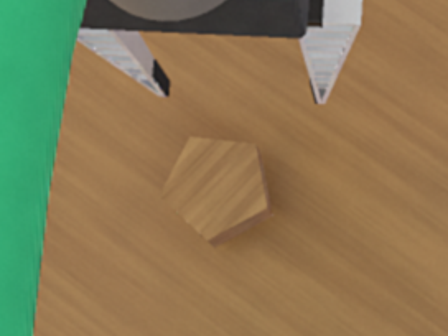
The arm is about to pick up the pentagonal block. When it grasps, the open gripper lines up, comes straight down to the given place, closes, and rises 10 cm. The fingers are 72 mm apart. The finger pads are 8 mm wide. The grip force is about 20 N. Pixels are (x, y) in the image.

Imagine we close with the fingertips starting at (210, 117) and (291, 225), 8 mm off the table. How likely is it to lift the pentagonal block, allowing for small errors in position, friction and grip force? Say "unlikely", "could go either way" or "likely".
could go either way
